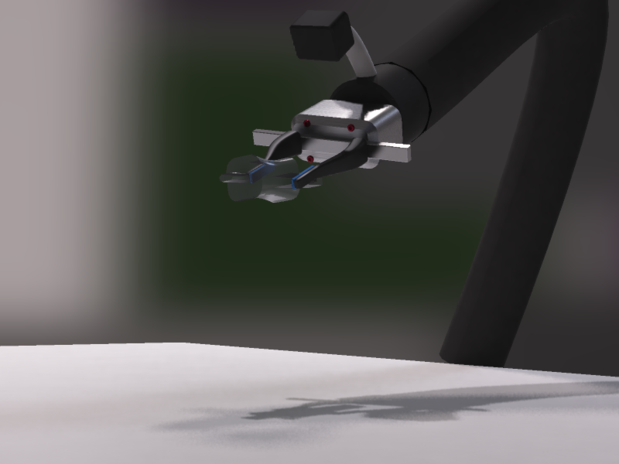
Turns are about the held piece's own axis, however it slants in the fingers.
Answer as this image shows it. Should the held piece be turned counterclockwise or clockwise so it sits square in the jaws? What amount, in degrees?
Clockwise, 15°
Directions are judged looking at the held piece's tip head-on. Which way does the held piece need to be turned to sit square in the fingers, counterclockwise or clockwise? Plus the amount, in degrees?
Clockwise, 15°
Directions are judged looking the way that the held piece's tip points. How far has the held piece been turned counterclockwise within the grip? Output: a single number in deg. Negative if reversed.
-15
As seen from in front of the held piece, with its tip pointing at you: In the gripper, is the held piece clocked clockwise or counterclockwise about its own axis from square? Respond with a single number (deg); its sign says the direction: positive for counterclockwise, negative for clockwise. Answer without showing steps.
15
